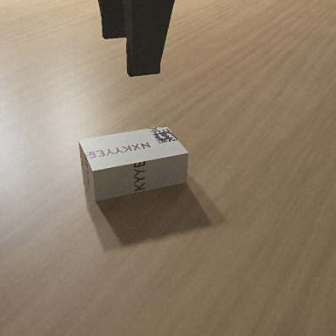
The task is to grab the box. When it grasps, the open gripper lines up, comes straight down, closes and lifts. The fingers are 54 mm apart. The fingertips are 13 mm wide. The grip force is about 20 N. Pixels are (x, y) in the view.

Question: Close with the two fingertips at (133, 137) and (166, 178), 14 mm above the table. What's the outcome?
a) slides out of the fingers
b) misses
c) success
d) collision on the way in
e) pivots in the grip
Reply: c
